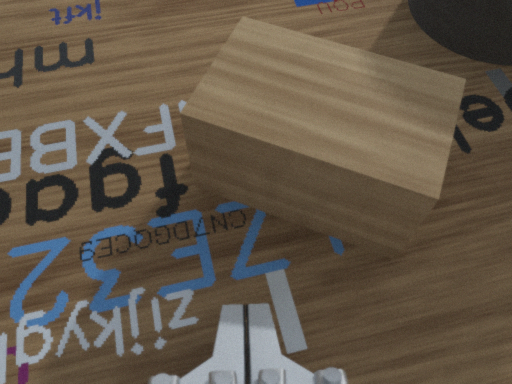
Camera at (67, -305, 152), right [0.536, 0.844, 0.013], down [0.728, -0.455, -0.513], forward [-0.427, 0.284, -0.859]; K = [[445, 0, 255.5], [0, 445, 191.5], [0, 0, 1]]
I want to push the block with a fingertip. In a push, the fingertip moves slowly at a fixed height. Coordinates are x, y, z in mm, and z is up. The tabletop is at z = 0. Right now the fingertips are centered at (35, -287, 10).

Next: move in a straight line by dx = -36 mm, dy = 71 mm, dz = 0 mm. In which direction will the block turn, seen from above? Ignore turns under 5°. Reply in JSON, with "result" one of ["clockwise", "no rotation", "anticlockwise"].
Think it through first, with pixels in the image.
The push goes from (246, 320) to (351, 147).
In the image, it goes mostly up.
The center of mass is at (318, 137). Projected to the push's height, it's at (314, 157).
The push's line passes right of the center of mass.
Pushing up, right of the center of mass, turns it counterclockwise.
Answer: {"result": "anticlockwise"}
